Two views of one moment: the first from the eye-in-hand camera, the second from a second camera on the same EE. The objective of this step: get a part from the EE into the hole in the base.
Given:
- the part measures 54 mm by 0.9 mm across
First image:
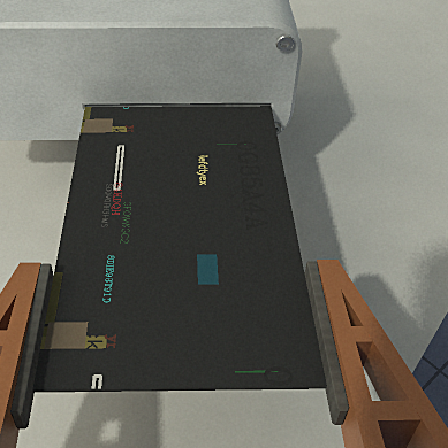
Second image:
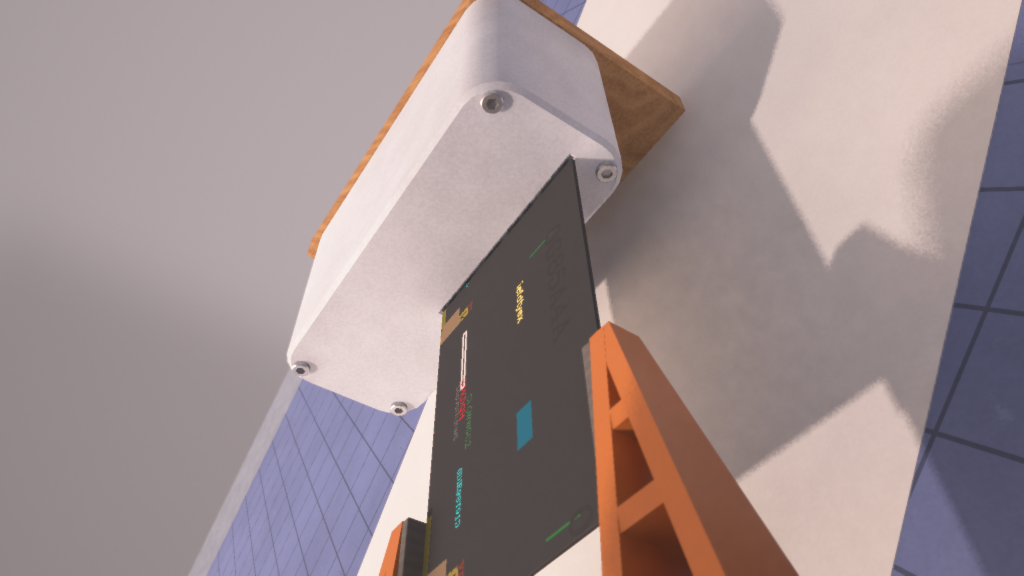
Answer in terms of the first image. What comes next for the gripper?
It's lined up and straight, so guide it straight in.
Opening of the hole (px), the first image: (178, 106)
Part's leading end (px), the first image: (178, 107)
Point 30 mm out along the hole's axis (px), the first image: (178, 177)
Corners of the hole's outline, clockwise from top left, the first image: (87, 105), (267, 104), (267, 107), (88, 108)
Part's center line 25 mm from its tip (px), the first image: (178, 165)
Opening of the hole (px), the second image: (502, 241)
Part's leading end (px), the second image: (503, 242)
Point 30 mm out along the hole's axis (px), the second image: (504, 330)
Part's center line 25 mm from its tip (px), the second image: (504, 314)
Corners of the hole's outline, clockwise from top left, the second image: (567, 159), (572, 162), (447, 311), (443, 309)
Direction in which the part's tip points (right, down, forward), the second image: [-0.01, -0.65, 0.76]
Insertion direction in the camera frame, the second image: [-0.01, -0.65, 0.76]
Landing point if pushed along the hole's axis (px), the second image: (503, 241)
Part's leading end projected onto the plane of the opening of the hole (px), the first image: (178, 106)
